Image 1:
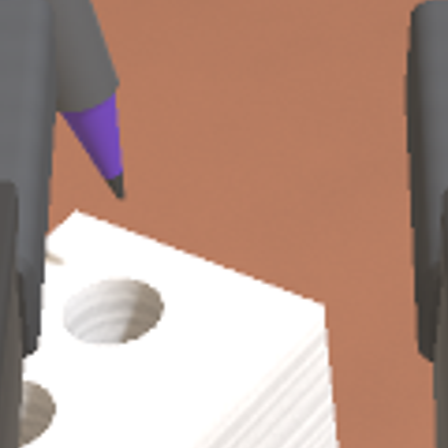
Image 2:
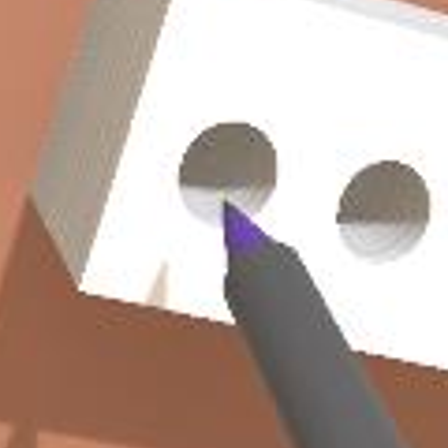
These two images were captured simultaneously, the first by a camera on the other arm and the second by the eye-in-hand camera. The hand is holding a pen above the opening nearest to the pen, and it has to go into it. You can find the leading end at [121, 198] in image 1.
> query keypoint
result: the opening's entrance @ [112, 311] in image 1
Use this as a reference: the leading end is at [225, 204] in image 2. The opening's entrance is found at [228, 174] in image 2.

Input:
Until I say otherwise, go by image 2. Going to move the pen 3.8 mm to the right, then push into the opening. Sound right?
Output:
Not yet. Tilt the pen's tail end 10.8° toward the top of the picture, pivoting on its leading end. Then make that move, and slide it straight in.
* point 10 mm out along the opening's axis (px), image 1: [101, 235]
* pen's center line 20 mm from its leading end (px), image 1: [63, 34]
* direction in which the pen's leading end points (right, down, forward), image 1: [0.26, 0.85, 0.45]
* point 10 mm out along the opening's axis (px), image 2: [257, 205]
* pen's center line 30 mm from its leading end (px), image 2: [324, 400]
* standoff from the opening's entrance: 12.0 mm
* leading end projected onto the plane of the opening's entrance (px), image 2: [193, 166]
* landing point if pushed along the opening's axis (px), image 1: [134, 289]
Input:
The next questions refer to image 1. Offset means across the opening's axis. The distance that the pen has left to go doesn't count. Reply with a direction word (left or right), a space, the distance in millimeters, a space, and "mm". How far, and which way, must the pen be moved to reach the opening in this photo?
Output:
left 2.6 mm
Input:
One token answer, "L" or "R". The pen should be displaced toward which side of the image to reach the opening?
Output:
L
